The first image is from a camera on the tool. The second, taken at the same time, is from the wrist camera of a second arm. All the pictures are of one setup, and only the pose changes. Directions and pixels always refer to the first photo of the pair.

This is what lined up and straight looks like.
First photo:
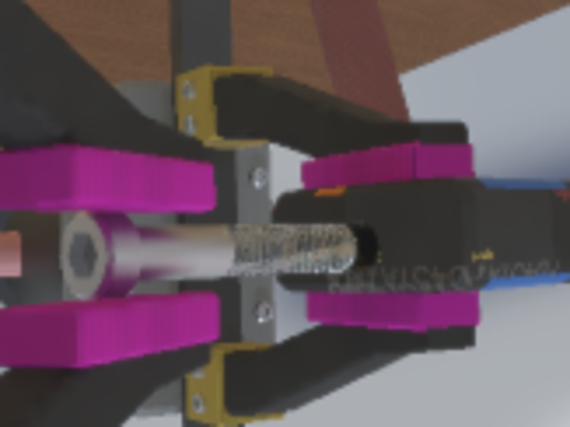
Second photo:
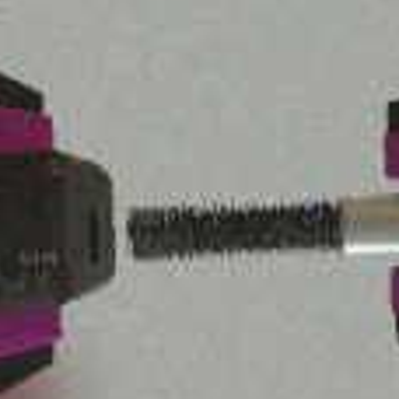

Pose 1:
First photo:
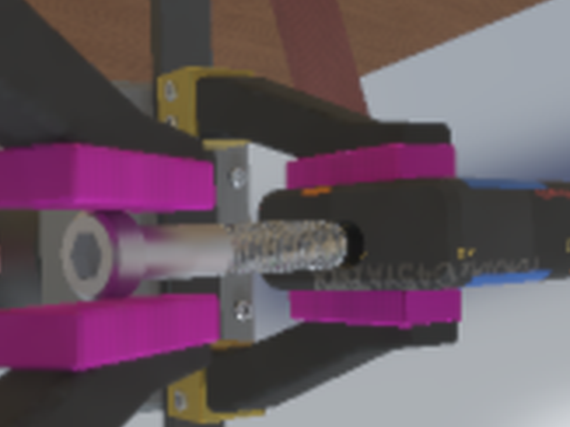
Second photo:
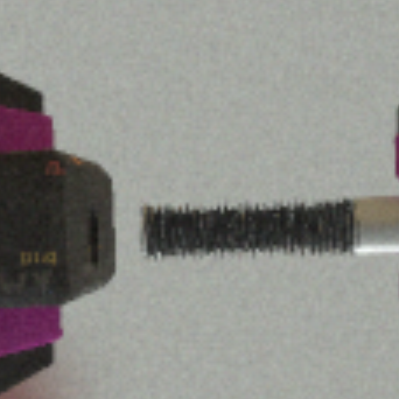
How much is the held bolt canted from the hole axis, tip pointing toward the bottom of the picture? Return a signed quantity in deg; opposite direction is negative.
-0.6
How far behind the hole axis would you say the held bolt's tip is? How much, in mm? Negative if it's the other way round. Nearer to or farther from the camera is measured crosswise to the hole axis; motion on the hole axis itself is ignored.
-2

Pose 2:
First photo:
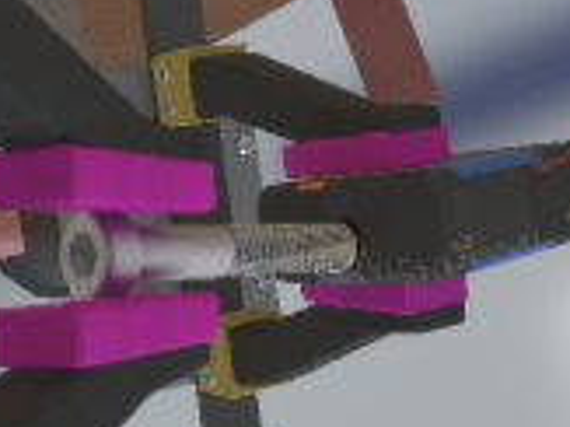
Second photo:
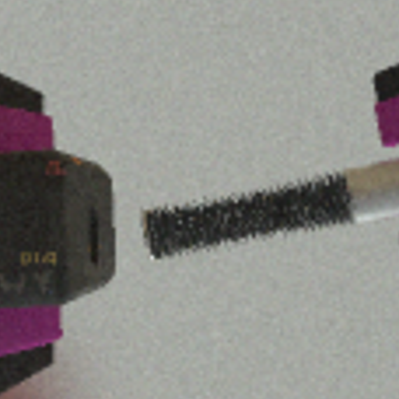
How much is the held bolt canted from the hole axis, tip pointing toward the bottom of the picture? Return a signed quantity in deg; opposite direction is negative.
+8.1
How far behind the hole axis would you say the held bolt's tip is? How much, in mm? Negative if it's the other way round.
-5
